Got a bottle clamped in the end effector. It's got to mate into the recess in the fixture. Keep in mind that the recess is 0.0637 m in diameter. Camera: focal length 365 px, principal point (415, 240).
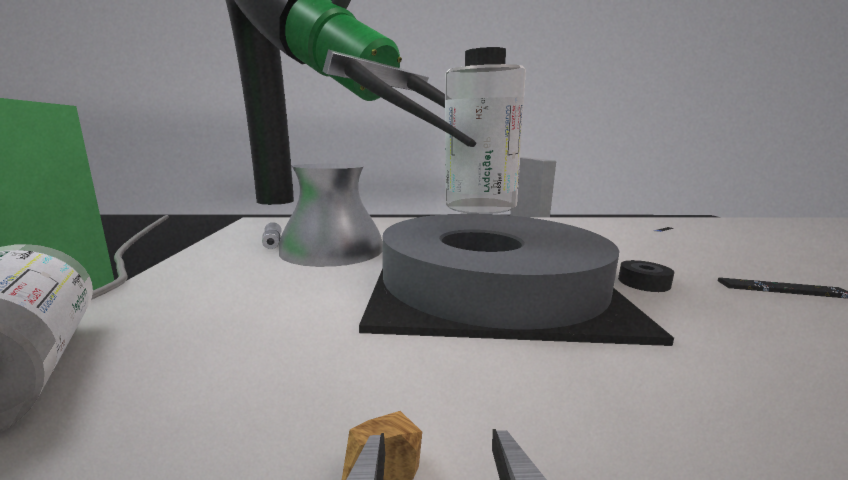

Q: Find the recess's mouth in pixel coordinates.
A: (481, 239)
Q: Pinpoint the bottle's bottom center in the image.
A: (480, 205)
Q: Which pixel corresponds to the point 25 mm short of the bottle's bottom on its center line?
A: (481, 174)
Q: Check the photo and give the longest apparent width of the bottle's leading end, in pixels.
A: 66
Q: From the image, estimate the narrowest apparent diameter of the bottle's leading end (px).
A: 16
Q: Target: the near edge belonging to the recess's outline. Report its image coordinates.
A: (480, 250)
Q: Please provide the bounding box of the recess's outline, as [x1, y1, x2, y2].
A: [442, 230, 521, 251]
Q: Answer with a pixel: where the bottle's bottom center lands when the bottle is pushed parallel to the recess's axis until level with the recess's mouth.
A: (478, 235)
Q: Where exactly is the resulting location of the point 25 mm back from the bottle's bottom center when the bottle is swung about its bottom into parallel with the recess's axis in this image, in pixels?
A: (482, 174)
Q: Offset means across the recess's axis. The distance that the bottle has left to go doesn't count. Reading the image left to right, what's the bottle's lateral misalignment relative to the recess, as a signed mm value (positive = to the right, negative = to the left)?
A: -2.2 mm
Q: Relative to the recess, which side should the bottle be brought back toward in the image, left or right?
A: Right
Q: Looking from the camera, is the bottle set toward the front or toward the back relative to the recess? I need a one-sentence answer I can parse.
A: It is set toward the back.
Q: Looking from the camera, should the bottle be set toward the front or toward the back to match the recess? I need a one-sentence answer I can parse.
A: It should be set toward the front.
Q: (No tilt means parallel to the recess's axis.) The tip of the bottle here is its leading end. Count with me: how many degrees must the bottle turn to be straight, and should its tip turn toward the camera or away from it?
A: 5 degrees, toward the camera.
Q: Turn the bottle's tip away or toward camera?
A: toward
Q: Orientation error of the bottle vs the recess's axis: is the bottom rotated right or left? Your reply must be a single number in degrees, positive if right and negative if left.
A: 2
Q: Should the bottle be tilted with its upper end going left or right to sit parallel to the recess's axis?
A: Right
